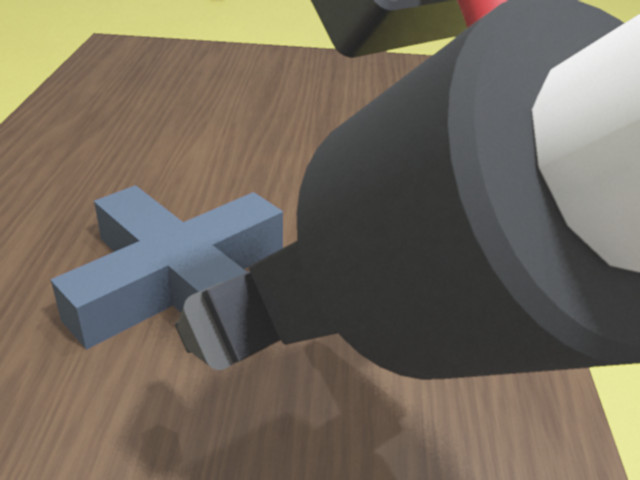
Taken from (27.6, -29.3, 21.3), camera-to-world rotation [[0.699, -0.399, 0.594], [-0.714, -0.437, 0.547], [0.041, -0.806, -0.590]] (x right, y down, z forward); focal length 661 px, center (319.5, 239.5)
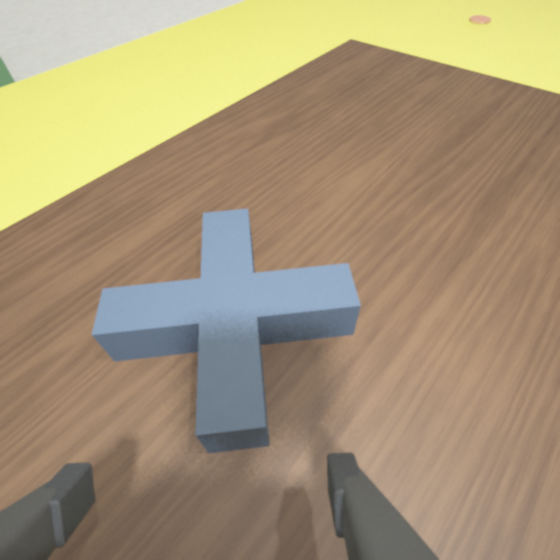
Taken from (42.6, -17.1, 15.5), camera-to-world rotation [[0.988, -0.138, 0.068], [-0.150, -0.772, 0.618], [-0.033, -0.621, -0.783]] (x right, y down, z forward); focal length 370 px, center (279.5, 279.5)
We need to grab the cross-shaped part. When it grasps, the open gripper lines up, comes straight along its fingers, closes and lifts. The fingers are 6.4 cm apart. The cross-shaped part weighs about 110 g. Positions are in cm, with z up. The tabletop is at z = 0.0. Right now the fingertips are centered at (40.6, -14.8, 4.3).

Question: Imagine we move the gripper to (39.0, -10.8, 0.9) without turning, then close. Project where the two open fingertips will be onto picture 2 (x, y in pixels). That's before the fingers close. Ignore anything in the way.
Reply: (103, 396) and (259, 390)

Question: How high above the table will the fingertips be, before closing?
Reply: 0.9 cm

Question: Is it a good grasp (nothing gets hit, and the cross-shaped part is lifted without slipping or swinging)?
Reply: No.

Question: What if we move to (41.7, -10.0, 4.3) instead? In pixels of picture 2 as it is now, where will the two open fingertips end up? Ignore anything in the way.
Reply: (146, 329) and (326, 321)
